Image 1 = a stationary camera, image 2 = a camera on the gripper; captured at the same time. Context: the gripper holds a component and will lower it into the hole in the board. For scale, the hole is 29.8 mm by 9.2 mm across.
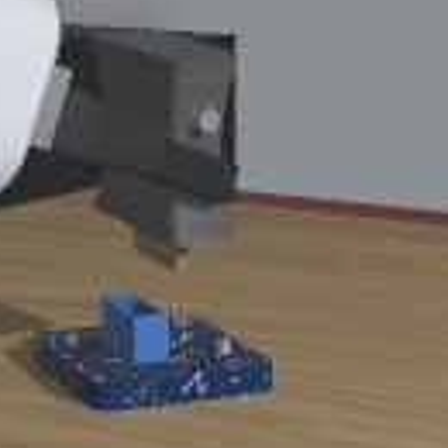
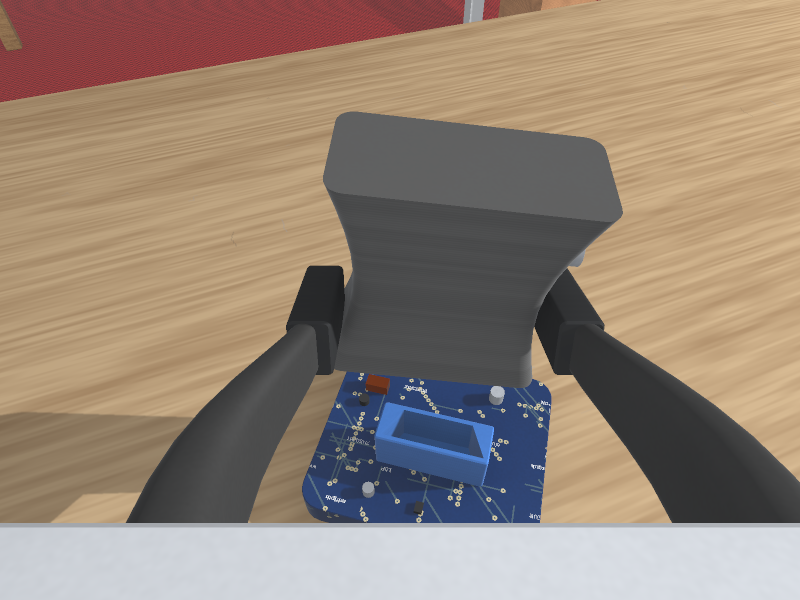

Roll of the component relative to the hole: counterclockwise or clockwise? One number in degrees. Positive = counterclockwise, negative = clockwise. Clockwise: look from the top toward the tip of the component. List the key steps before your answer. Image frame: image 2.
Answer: Across its tip, its midline runs from x=383, y=362 to x=465, y=370
Matched to the hole, that would run from x=385, y=356 to x=464, y=377
So it's rolled about 12° counterclockwise
Answer: 12
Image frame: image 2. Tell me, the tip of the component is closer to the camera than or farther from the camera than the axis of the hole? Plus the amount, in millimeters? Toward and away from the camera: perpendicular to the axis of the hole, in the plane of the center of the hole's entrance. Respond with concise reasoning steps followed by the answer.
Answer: Image 2: tip at x=424, y=366, hole at x=434, y=431
Image 1: tip at x=163, y=260, hole at x=134, y=305
Let g be the gap along the axis, d the offset away from image 2's camera, and s the offset to the right in image 2
s ≈ -4.2 mm
In image 2 it looks 17.5 mm out along the axis: 0.48 g + 0.88 d + 0.02 s = 17.5
In image 1 it looks 14.6 mm out along the axis: 0.97 g + 0.11 d - 0.2 s = 14.6
Solving: g = 12.7 mm, d = 13.1 mm
Answer: farther, 13.1 mm
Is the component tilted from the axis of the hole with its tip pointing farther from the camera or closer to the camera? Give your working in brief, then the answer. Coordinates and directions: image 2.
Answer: If it were straight, the component would be seen about 35° from end-on
It's seen about 32° from end-on
Its top leans 35 - 32 = 3° closer to the camera, so its tip points farther from the camera
Answer: farther
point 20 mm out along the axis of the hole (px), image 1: x=133, y=244
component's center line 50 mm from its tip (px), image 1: x=163, y=111
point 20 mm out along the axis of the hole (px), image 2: x=438, y=393
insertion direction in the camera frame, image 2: [0.00, 0.67, 0.74]
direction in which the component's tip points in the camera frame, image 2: [-0.09, 0.62, 0.78]
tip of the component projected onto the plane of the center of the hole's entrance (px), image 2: x=423, y=391
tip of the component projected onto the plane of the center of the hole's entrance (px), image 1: x=163, y=298
